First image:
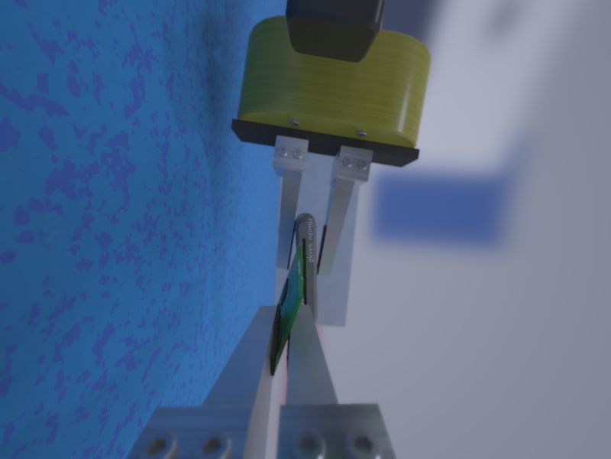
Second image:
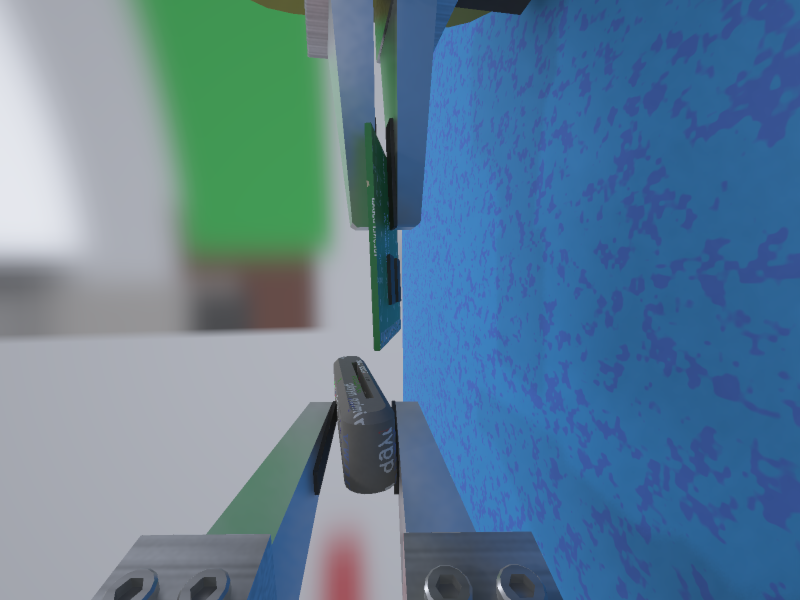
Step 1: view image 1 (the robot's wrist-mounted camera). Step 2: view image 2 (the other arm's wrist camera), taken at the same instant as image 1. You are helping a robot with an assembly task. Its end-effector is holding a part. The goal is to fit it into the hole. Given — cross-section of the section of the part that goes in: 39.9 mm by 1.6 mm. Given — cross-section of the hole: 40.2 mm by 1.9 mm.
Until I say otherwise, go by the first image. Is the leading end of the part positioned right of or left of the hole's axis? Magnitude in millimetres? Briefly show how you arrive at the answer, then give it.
Leading end at (287, 280), hole at (304, 273)
Gap along the axis ≈ 10.7 mm
Pushed straight in, it lands at (288, 272)
Its miss has a component of 16.4 px left
Scale that way ≈ 1.8 px/mm
Offset = 16.4 / 1.8 = 9.1 mm
=> left, 9.1 mm
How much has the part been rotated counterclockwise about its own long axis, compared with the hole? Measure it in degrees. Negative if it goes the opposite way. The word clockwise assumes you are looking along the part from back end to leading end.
-20
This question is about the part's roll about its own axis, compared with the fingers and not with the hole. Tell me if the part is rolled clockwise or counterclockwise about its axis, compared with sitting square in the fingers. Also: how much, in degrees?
clockwise, 20°
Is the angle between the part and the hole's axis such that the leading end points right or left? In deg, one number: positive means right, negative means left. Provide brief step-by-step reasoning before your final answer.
Leading end at (287, 280)
50 mm back along its center line: (281, 345)
If it were straight, that would be at (281, 345)
The difference has a component of 0.0 px right
At about 3.04 px/mm, that's 0.0 / 3.04 = 0.0 mm
Its back end leans asin(0.0 / 50) = 0° that way
=> 0
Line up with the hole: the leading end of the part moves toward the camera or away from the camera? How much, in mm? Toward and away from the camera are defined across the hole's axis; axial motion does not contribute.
away, 0.5 mm
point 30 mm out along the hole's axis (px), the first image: (306, 300)
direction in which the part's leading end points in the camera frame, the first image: [0.01, -0.24, 0.97]
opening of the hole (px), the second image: (360, 376)
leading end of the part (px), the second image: (390, 338)
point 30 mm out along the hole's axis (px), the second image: (355, 272)
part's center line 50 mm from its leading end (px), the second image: (383, 163)
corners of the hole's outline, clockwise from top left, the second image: (351, 362), (356, 362), (373, 397), (365, 398)
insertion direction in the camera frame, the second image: [0.04, 1.00, 0.04]
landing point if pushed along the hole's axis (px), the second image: (391, 374)
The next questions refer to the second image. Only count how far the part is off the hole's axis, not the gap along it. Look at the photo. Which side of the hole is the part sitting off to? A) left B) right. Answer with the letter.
B
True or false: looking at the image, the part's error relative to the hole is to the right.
True
